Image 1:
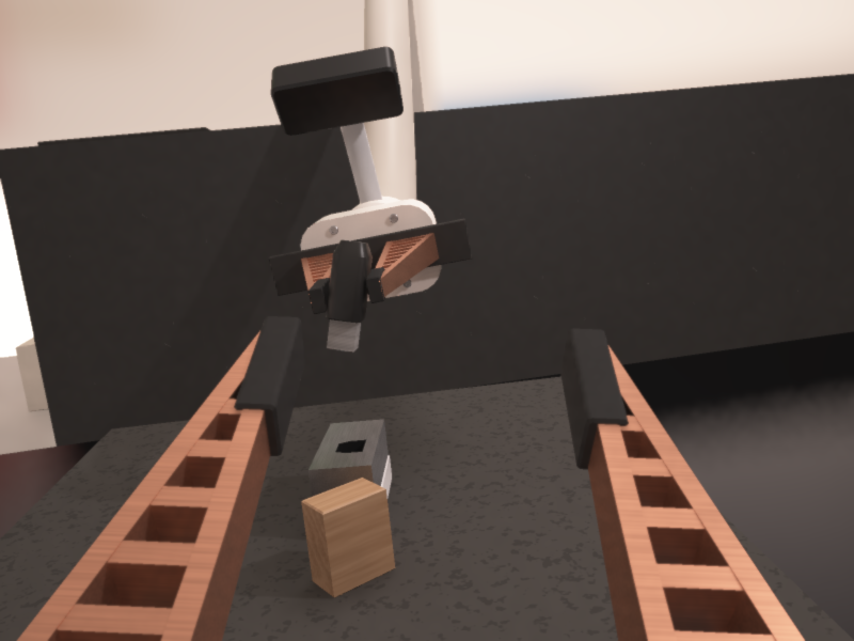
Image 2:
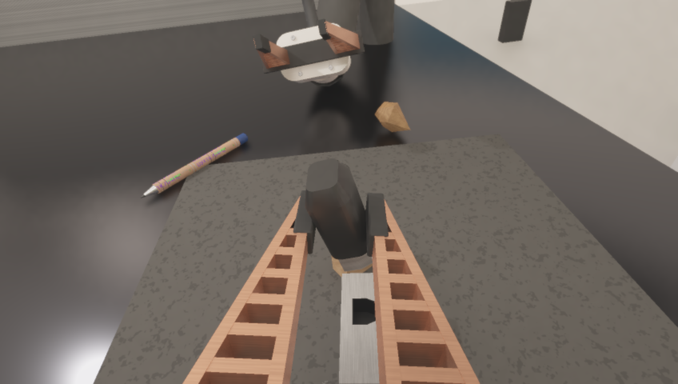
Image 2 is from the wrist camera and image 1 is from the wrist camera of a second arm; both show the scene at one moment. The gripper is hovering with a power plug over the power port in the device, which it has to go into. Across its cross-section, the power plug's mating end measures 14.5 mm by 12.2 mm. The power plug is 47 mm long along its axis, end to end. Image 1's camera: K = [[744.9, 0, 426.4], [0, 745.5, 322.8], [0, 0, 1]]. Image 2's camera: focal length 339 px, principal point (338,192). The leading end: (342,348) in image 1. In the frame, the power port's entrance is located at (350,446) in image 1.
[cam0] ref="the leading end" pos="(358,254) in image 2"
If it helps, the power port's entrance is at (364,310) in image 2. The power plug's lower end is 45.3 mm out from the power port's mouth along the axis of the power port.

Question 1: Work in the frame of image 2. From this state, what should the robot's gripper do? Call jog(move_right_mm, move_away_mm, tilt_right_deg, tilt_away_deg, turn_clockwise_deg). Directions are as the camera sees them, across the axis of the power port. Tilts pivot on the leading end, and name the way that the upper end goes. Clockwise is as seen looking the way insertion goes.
jog(1.4, 1.8, 13, 6, 0)
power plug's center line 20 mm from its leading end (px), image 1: (347,303)
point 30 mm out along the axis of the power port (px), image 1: (342,382)
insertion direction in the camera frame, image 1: [0.10, 0.97, 0.20]
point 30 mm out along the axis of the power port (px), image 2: (362,274)
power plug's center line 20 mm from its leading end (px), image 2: (345,225)
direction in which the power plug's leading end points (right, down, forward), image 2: [0.29, 0.68, 0.67]
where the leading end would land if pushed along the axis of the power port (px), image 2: (361,314)
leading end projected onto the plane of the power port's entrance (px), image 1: (354,445)
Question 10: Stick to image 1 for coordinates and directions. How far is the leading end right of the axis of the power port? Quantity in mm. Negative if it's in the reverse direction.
2
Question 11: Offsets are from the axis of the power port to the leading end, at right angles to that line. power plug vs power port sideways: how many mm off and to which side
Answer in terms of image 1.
2 mm, right
